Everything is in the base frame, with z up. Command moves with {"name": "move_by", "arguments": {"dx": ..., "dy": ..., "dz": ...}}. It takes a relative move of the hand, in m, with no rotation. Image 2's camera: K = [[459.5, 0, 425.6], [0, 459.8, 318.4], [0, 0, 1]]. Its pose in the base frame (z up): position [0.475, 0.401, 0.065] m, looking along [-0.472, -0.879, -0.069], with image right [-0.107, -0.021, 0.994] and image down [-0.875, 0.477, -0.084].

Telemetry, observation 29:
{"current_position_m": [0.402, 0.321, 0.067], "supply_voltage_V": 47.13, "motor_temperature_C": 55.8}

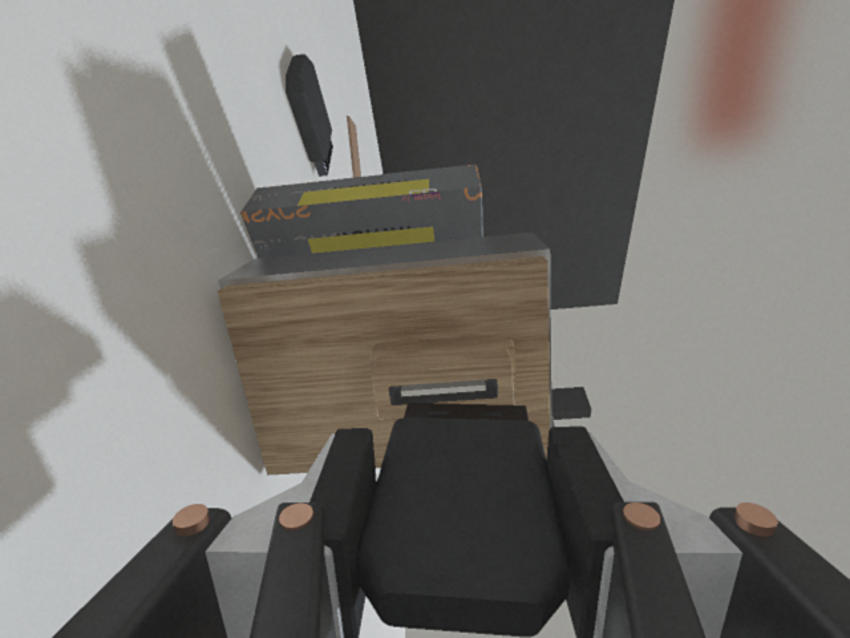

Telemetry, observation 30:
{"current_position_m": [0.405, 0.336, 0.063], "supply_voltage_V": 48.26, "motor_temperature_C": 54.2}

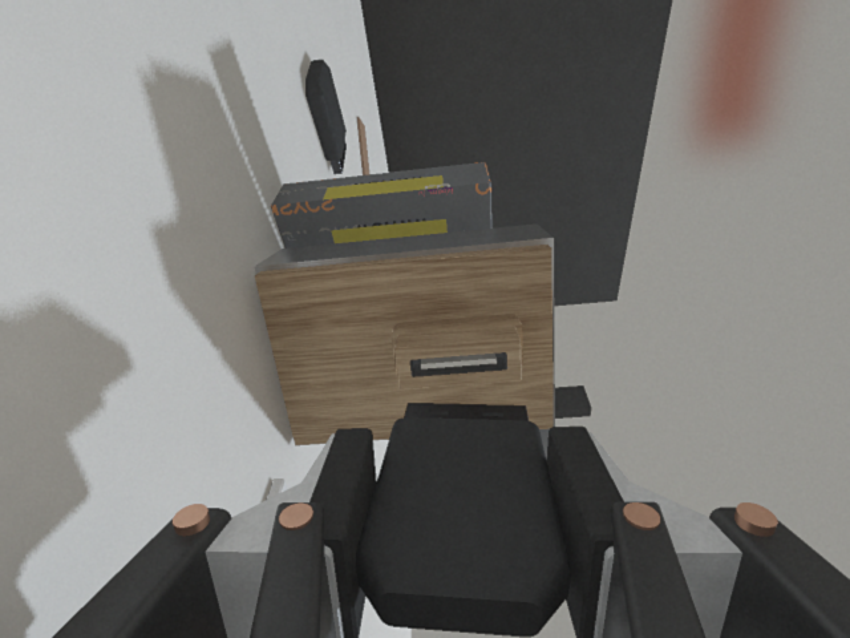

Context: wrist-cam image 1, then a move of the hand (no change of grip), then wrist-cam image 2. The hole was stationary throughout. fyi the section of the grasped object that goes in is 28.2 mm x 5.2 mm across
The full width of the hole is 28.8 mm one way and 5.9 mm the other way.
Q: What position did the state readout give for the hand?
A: [0.405, 0.336, 0.063]
